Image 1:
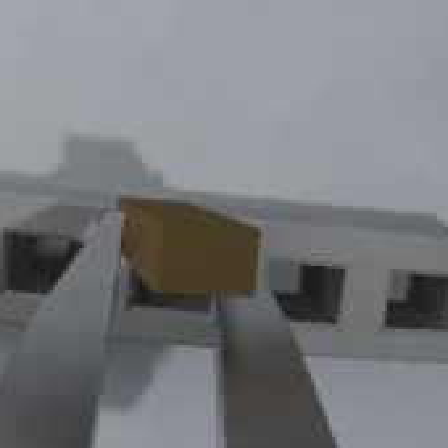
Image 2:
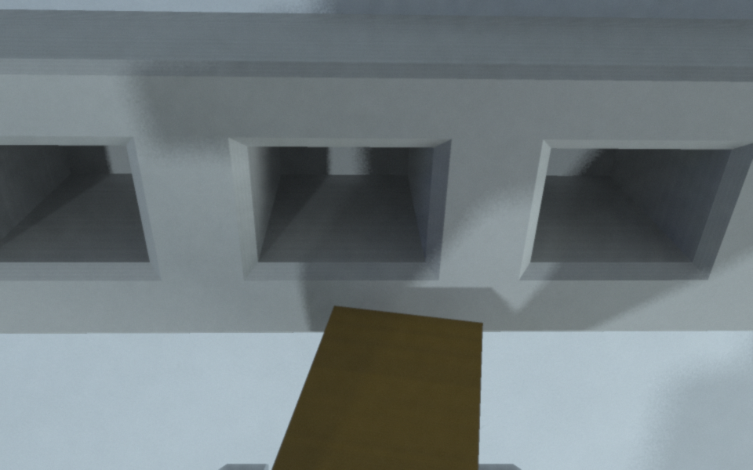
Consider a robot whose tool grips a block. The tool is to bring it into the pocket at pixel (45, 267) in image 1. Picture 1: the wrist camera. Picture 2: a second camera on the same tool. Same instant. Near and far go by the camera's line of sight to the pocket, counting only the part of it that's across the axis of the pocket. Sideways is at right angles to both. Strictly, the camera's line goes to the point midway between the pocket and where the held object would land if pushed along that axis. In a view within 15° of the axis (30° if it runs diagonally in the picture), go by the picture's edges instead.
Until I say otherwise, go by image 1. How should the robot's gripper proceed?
Tilt the block's tail end 12 degrees left, pivoting on its tip. Shift the block 34 mm left and 16 mm down in the image. Then slide it straight in.
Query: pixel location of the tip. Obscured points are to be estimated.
[150, 223]
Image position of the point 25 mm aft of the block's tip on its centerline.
[166, 233]
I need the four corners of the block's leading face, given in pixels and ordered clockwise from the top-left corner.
[119, 198], [184, 203], [181, 246], [115, 242]
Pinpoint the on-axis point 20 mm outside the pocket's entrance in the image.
[31, 280]
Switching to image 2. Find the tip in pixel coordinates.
[405, 349]
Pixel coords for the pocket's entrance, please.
[631, 215]
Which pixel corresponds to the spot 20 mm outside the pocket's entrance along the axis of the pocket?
[703, 295]
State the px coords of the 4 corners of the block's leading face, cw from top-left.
[338, 306], [479, 322], [470, 390], [341, 373]
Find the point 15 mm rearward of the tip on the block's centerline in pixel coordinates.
[390, 429]
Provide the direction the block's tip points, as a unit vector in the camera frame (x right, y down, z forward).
[0.18, -0.52, 0.84]
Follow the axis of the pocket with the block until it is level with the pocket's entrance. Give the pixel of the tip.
[402, 320]
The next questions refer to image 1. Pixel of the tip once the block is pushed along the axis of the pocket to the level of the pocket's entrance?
[151, 220]
